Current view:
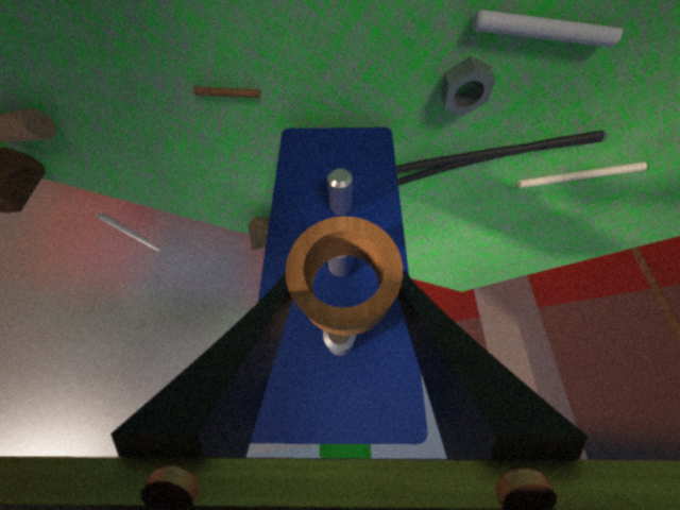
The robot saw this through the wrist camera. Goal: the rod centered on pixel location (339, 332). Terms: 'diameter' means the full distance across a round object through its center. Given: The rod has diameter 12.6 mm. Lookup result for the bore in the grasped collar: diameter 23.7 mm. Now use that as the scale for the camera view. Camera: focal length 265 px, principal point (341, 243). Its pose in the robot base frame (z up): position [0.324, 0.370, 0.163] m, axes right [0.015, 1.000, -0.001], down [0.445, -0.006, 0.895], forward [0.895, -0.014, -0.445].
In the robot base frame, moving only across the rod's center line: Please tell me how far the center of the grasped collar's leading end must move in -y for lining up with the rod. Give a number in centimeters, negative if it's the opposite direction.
0.25

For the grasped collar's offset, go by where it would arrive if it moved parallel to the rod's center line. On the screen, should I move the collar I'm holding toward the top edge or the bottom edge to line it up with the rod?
bottom

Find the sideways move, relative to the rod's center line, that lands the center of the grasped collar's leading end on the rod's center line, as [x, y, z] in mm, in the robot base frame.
[0.0, -2.5, 14.5]

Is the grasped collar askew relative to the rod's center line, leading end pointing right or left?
Right

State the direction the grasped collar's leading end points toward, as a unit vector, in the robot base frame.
[1.00, 0.03, -0.02]
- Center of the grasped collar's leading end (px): (345, 285)
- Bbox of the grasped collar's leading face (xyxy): [298, 243, 393, 335]
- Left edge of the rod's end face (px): (327, 332)
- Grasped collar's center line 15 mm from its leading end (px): (344, 272)
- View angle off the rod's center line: 7.9 degrees
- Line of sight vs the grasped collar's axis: 16.1 degrees
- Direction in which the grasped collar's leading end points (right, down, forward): [0.05, 0.42, 0.90]

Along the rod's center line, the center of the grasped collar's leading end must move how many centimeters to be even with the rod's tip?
Unclear from nearly end-on: probably 0.80 to 1.90 cm. A side view would settle it.
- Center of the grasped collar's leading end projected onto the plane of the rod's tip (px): (345, 294)
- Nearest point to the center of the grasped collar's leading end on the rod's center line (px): (338, 327)
